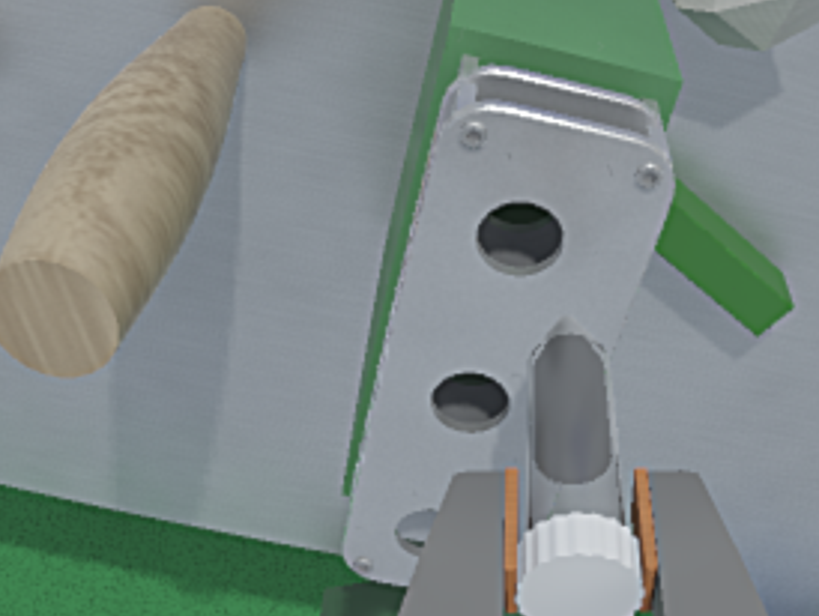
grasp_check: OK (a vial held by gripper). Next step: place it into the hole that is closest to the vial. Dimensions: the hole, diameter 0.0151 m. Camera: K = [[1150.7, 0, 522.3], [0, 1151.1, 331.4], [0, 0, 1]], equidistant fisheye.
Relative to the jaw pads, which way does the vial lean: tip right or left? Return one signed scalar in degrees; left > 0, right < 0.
0
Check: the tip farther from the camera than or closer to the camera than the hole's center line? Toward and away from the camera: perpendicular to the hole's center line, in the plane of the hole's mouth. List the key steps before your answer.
Tip at (566, 322), hole at (519, 239)
Gap along the axis ≈ 11.9 mm
Pushed straight in, it lands at (564, 282)
Its miss has a component of 44.4 px farther from the camera
Scale that way ≈ 4.83 px/mm
Offset = 44.4 / 4.83 = 9.2 mm
=> farther
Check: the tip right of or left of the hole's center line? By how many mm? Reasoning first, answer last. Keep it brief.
Tip at (566, 322), hole at (519, 239)
Gap along the axis ≈ 11.9 mm
Pushed straight in, it lands at (564, 282)
Its miss has a component of 43.3 px right
Scale that way ≈ 5.77 px/mm
Offset = 43.3 / 5.77 = 7.5 mm
=> right, 7.5 mm
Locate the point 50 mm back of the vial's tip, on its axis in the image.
(577, 543)
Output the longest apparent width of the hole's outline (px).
88 px
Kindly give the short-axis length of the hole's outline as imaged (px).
74 px
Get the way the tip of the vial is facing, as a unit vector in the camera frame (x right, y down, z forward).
[0.00, -0.60, 0.80]
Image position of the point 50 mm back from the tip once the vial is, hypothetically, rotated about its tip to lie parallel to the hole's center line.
(577, 543)
